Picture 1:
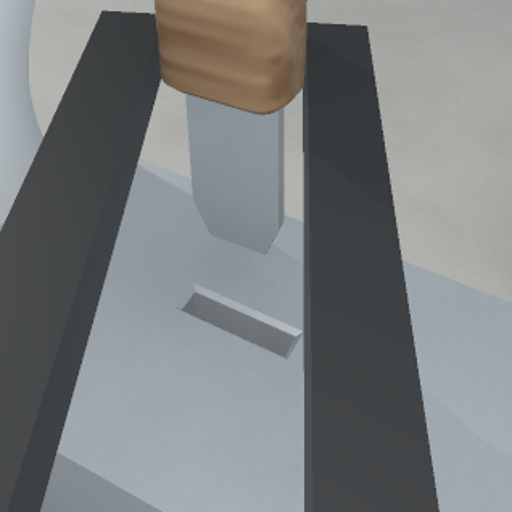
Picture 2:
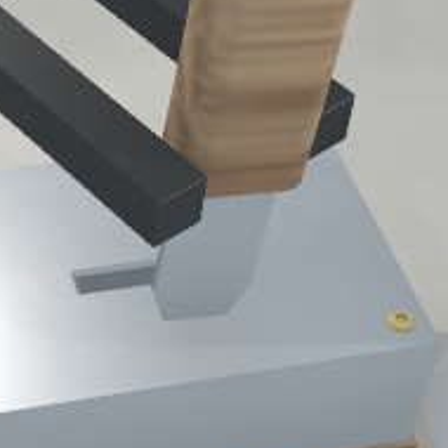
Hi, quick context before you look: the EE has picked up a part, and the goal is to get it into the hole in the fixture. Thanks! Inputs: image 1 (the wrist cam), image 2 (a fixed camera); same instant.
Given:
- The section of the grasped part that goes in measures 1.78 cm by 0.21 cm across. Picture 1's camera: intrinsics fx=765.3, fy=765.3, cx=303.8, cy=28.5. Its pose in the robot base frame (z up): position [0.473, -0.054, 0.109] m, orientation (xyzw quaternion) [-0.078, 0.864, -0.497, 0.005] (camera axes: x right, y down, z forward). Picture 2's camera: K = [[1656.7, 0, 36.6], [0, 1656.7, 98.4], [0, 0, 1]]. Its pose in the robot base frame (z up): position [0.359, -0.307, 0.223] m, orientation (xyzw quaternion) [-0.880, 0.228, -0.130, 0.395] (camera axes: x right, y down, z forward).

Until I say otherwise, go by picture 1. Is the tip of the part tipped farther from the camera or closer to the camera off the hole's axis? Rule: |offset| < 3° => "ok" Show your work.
If it were straight, the part would be seen about 44° from end-on
It's seen about 46° from end-on
Its tail end leans 46 - 44 = 2° farther from the camera, so its tip points closer to the camera
Final answer: ok
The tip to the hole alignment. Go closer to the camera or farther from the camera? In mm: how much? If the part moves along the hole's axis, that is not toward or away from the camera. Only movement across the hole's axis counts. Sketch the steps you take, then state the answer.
Picture 1: tip at (238, 242), hole at (238, 319)
Picture 2: tip at (193, 315), hole at (131, 274)
Let g be the gap along the axis, d the offset away from picture 1's camera, and s the offset to the right in picture 1
s ≈ -0.4 mm
In picture 1 it looks 13.4 mm out along the axis: 0.63 g + 0.78 d = 13.4
In picture 2 it looks -5.8 mm out along the axis: 0.69 g - 0.48 d - 0.55 s = -5.8
Solving: g = 2.1 mm, d = 15.5 mm
Final answer: 15.5 mm closer
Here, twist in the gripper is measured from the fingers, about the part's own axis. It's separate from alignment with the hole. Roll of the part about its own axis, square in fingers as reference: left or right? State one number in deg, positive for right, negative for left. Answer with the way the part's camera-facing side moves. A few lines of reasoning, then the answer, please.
Across its tip, its midline runs from (211, 232) to (266, 253)
Square in the fingers, that would run from (207, 242) to (270, 243)
So it's rolled about 26° left
Final answer: -26
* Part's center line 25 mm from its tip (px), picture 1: (235, 134)
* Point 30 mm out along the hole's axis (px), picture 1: (243, 186)
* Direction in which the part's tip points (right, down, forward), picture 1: [-0.02, 0.88, 0.48]
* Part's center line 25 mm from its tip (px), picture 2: (218, 215)
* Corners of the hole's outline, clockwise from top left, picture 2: (75, 273), (179, 258), (186, 275), (81, 290)
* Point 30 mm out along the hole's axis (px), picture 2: (146, 155)
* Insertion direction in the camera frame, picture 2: [-0.05, 0.75, 0.65]
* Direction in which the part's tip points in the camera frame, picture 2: [-0.11, 0.76, 0.64]
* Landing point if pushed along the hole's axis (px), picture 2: (192, 323)
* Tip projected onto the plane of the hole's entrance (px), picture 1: (238, 250)
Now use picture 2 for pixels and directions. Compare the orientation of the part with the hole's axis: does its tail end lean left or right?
Right
